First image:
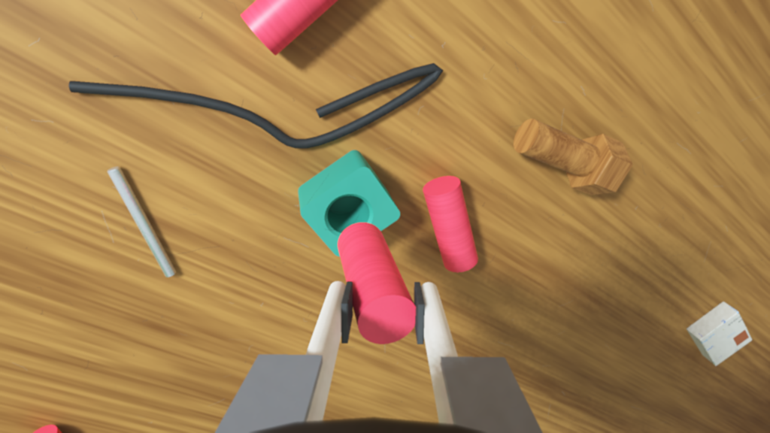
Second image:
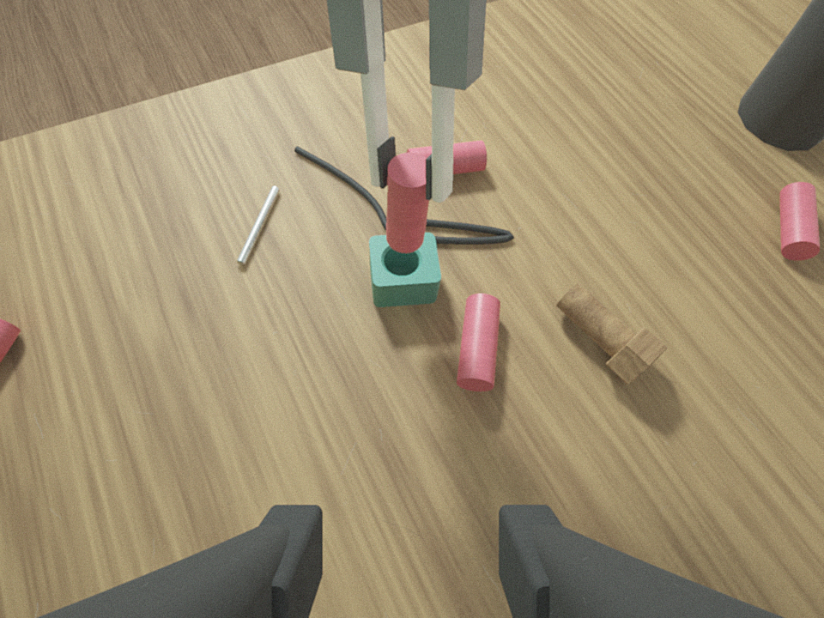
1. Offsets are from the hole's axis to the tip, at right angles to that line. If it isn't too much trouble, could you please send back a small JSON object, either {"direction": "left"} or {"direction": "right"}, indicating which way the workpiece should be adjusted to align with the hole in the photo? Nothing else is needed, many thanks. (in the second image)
{"direction": "left"}
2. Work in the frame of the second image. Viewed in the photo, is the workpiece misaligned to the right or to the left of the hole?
Right
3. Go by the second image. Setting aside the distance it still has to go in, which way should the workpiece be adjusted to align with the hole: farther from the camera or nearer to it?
Farther
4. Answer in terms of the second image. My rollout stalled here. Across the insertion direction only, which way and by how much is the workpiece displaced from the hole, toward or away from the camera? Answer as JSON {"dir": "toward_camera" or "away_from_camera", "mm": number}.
{"dir": "toward_camera", "mm": 1.7}
